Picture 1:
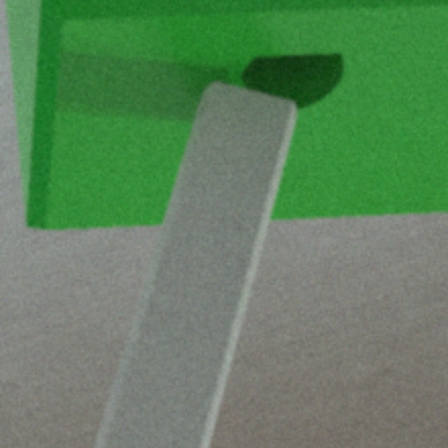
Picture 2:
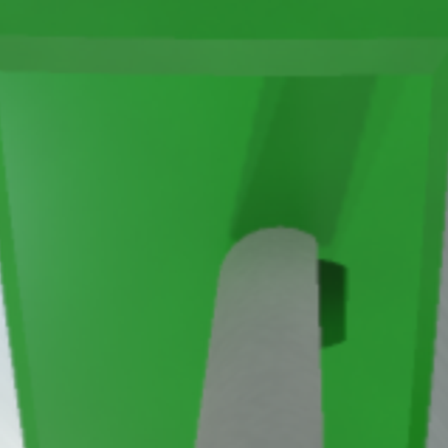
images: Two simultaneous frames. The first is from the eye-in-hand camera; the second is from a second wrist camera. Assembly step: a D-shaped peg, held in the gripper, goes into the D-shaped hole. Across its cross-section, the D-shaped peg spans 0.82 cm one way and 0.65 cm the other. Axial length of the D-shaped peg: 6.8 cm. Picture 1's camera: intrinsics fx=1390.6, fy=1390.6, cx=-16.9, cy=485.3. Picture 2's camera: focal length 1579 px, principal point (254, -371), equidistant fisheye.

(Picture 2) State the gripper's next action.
Tilt the D-shaped peg's tail end 21° away from the viewer, pivoting on its leading end. Move the D-shaped peg 2.0 mm to the right and 3.6 mm away from the viewer. Then guide it straight in.

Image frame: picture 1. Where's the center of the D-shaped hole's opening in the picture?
(291, 77)

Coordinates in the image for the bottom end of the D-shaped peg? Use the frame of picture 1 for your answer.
(248, 110)

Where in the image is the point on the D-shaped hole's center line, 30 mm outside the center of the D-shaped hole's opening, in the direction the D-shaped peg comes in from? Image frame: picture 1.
(353, 385)

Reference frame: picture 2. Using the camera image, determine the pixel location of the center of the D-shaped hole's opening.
(308, 305)

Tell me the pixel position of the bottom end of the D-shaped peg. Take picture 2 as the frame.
(279, 283)

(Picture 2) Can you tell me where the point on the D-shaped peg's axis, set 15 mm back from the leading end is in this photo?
(276, 372)

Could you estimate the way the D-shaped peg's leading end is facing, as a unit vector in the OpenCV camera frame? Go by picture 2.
[0.03, 0.05, 1.00]

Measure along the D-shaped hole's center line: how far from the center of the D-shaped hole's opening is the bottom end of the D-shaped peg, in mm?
1.6 mm

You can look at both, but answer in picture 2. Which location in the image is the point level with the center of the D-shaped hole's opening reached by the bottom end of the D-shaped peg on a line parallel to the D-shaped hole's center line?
(279, 268)

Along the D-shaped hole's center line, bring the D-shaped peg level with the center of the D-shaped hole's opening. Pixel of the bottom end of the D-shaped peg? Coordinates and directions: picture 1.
(245, 95)

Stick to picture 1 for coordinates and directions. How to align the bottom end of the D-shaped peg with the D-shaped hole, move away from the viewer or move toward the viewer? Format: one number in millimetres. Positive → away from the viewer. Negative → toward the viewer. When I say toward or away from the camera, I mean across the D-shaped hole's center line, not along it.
-0.8

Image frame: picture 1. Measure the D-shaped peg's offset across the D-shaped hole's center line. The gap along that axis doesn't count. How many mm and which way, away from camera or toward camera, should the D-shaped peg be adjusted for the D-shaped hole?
0.8 mm toward the camera.
